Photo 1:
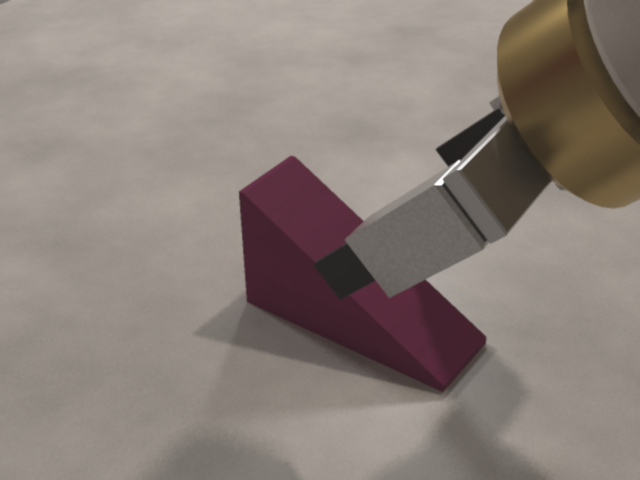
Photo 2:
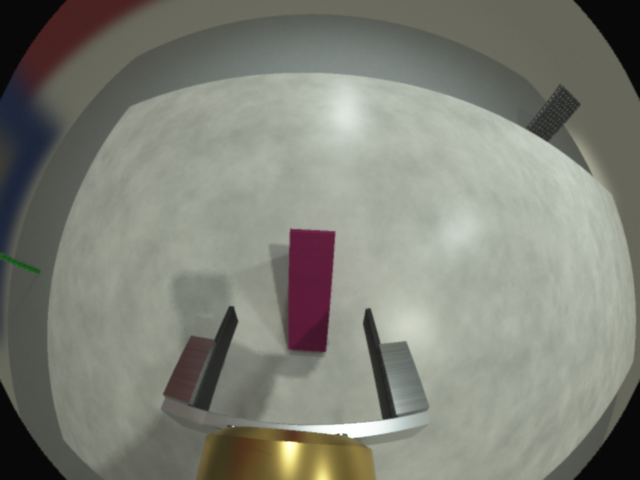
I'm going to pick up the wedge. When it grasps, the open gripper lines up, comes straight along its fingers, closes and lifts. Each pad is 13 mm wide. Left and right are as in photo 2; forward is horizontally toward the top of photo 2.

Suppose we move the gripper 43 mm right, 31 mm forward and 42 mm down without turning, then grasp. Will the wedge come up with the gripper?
No.

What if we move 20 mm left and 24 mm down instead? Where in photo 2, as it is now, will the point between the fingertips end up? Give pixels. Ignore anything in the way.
(271, 316)

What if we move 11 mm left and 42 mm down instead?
(289, 316)
